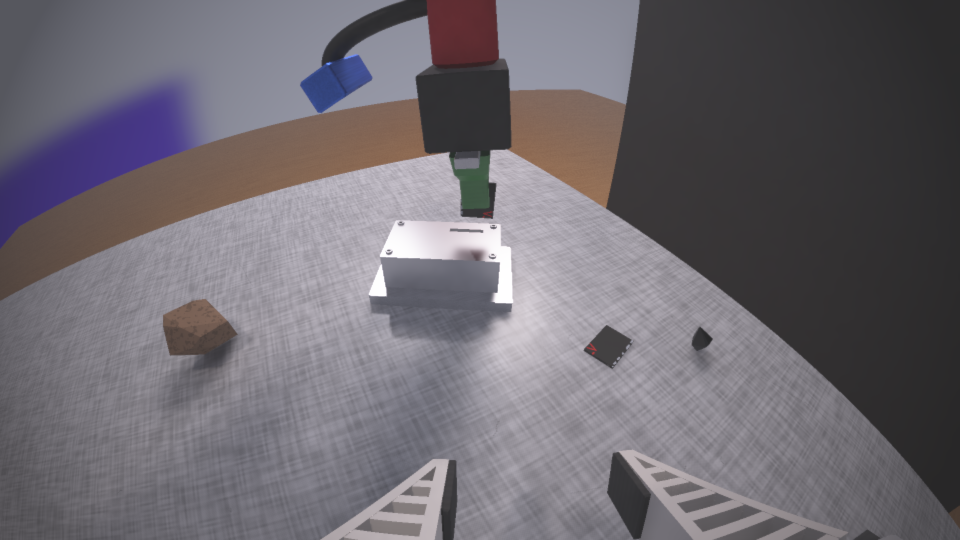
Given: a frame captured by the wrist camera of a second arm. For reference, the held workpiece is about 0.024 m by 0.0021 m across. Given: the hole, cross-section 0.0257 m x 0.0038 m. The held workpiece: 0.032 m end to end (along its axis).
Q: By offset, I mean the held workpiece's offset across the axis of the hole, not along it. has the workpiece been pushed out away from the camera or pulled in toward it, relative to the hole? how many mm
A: pulled in toward the camera, 8 mm

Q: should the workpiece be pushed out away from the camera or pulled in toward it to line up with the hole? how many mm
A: pushed out away from the camera, 8 mm

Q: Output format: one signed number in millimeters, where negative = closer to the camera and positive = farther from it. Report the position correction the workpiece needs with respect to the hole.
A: 8

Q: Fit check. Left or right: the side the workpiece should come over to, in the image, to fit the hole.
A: Left

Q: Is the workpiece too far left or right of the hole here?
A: right

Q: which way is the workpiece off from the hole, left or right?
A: right

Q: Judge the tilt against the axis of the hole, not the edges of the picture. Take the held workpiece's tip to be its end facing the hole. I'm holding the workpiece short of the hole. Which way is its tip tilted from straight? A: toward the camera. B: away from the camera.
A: B

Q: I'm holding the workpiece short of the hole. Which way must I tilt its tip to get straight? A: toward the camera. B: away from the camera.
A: A

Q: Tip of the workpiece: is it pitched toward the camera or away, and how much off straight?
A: Away, 13°
